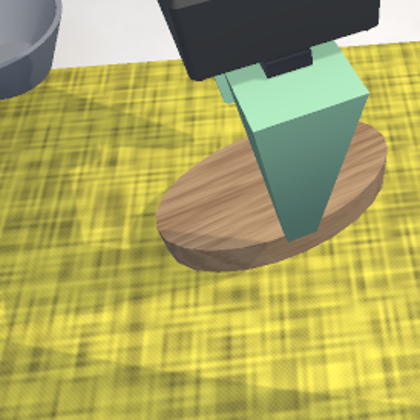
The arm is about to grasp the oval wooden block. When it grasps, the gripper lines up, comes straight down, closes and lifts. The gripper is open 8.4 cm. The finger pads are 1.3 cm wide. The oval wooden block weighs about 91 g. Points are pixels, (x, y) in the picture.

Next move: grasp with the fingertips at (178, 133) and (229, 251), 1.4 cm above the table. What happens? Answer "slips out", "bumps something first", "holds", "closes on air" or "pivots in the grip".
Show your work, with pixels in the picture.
Way in: a finger hits the oval wooden block at (216, 246).
Answer: bumps something first
